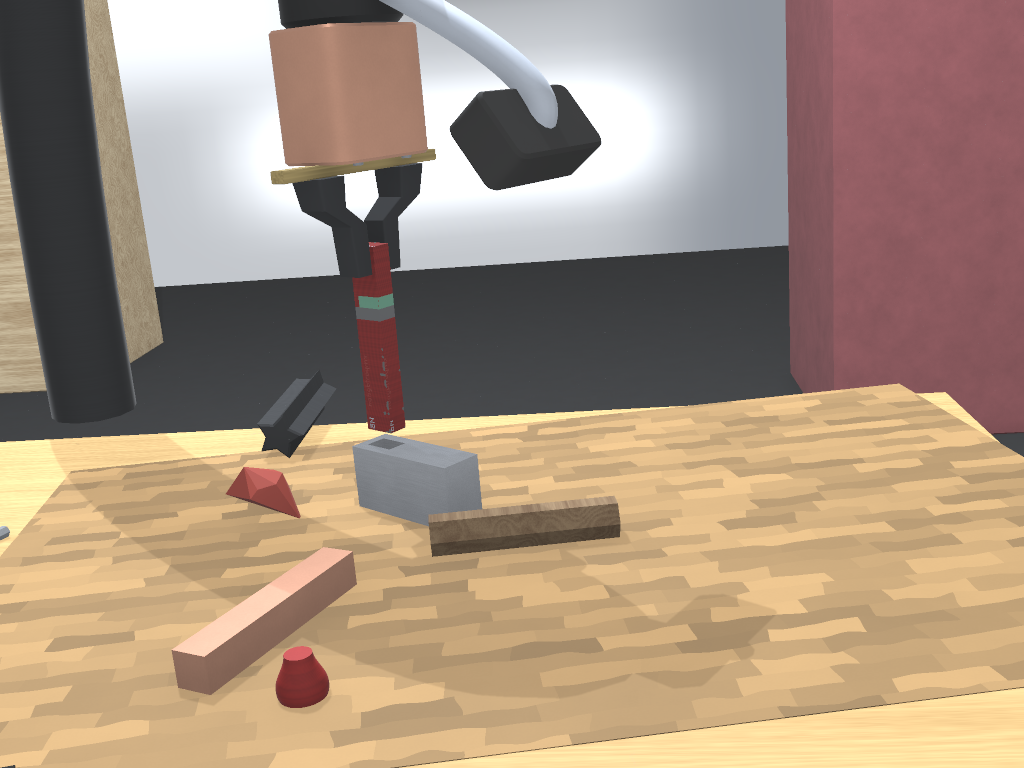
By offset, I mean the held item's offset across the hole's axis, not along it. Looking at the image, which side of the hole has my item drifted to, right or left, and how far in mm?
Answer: Right, 1.2 mm
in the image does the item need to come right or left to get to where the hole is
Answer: left
